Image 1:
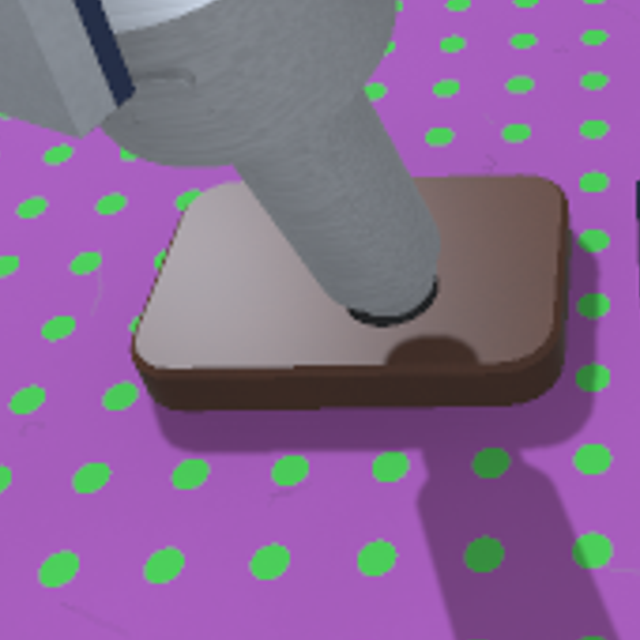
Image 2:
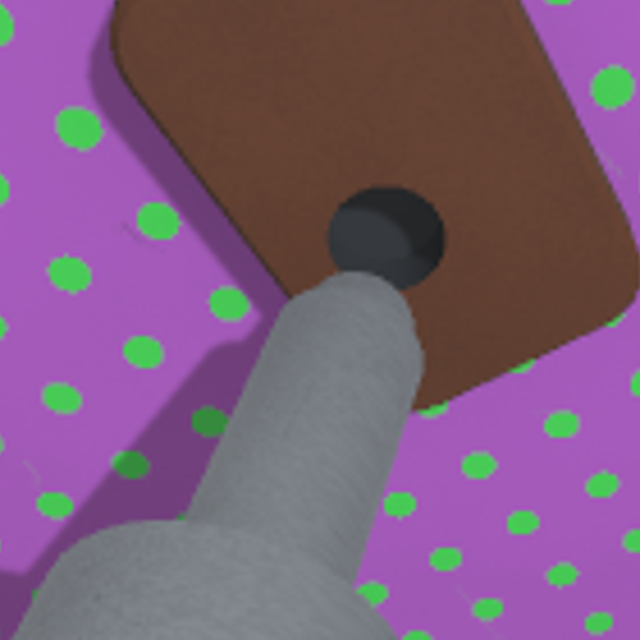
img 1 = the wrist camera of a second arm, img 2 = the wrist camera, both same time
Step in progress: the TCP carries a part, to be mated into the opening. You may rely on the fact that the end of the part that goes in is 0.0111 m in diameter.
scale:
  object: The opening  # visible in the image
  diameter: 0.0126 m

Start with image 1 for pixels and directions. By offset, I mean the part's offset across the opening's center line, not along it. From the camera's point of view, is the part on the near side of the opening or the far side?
The near side.
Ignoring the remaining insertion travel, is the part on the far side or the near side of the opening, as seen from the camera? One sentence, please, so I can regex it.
It is on the near side.
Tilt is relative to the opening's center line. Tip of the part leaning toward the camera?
No
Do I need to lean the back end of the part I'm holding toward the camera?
No.
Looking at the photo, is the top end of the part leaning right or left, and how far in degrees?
Left, 10.1°
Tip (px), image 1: (394, 279)
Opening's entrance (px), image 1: (391, 290)
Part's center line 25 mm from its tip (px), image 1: (324, 167)
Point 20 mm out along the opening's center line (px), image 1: (362, 178)
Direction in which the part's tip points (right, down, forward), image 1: [0.17, 0.57, 0.81]
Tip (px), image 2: (362, 315)
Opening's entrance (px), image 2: (387, 240)
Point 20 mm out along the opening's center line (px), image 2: (395, 352)
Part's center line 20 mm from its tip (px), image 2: (314, 438)
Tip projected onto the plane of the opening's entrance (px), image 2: (360, 277)
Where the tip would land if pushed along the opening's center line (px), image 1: (403, 317)
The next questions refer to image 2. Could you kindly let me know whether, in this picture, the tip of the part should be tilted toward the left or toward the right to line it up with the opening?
The tip should be tilted toward the left.
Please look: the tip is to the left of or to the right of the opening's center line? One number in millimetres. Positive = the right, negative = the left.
-3
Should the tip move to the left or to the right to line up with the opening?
Right
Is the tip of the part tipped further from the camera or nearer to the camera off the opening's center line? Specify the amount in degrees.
Nearer, 1.0°
